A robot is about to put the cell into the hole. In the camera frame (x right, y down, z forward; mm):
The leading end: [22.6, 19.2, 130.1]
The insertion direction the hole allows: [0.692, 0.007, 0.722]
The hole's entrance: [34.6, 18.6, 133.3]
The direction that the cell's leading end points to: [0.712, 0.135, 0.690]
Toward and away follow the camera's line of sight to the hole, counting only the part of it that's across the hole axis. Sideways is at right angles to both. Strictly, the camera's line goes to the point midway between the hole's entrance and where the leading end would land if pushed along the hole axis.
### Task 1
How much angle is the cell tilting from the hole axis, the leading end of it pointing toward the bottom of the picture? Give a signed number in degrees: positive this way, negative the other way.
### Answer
8

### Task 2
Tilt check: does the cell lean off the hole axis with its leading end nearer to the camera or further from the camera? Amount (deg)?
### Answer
0°

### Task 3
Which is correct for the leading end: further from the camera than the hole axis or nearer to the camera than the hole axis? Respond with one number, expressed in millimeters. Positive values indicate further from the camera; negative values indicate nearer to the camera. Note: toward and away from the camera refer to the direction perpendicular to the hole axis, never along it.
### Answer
6
